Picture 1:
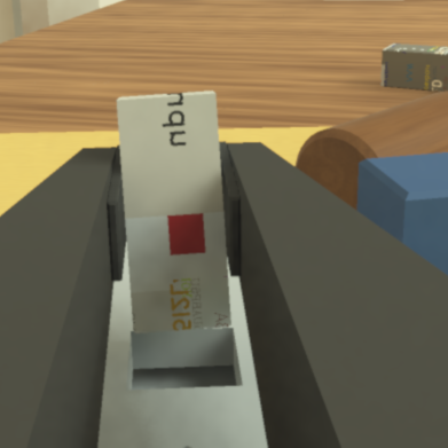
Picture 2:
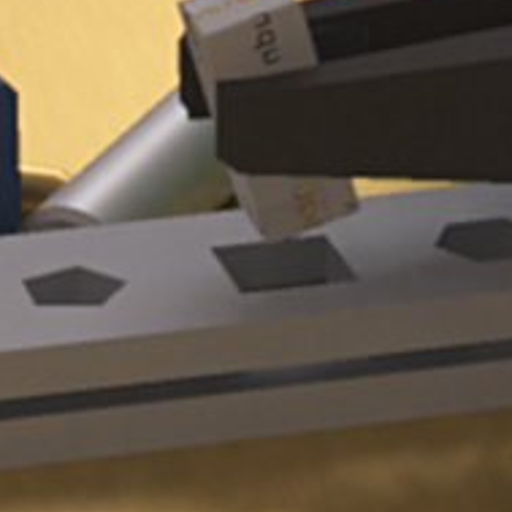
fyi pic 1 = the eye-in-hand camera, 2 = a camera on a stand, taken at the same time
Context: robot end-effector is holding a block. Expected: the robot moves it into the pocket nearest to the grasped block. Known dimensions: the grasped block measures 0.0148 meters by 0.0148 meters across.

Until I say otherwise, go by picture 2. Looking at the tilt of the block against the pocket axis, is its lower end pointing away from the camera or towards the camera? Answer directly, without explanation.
Away
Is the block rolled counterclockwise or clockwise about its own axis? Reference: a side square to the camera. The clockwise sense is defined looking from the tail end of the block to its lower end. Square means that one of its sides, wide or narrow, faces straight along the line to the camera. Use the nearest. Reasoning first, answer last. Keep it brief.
Across its lower end, its midline runs from (256, 226) to (344, 192)
Square to the camera, that would run from (255, 223) to (346, 195)
So it's rolled about 9° counterclockwise
Final answer: Counterclockwise
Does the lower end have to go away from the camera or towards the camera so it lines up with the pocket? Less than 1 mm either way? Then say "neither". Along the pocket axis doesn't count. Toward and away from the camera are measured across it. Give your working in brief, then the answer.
Picture 2: lower end at (300, 209), pocket at (283, 263)
Picture 1: lower end at (182, 319), pocket at (183, 356)
Let g be the gap along the axis, d the offset away from picture 2's camera, and s the offset to the right in picture 2
s ≈ 2.5 mm
In picture 2 it looks 8.0 mm out along the axis: 0.92 g + 0.4 d = 8.0
In picture 1 it looks 0.0 mm across the axis (right is positive): 0.96 d - 0.27 s = 0.0
Solving: g = 8.4 mm, d = 0.7 mm
Final answer: neither
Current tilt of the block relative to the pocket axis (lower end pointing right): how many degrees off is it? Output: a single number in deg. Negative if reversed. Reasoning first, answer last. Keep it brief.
Lower end at (300, 209)
30 mm back along its center line: (247, 33)
If it were straight, that would be at (300, 17)
The difference has a component of 53.5 px left
At about 6.96 px/mm, that's 53.5 / 6.96 = 7.7 mm
Its tail end leans asin(7.7 / 30) = 15° that way, so its lower end points right
Final answer: +15
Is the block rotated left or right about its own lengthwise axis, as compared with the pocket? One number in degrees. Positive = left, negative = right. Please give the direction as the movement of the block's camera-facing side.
0
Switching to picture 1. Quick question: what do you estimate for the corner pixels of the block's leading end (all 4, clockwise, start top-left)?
(140, 313), (223, 307), (228, 326), (136, 333)
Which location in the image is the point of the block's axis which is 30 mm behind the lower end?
(168, 131)
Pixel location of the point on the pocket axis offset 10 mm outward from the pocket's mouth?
(181, 302)
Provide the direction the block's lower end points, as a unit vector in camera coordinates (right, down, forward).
[0.07, 1.00, 0.04]
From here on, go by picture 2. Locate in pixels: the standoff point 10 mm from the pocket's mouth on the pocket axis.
(283, 201)
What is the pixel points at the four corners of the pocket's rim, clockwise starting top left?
(209, 247), (325, 234), (360, 280), (241, 293)
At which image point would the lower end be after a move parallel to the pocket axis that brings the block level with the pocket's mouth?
(300, 261)
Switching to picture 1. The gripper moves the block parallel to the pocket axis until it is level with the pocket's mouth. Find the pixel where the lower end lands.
(183, 365)
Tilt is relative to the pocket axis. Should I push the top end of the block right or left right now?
Right
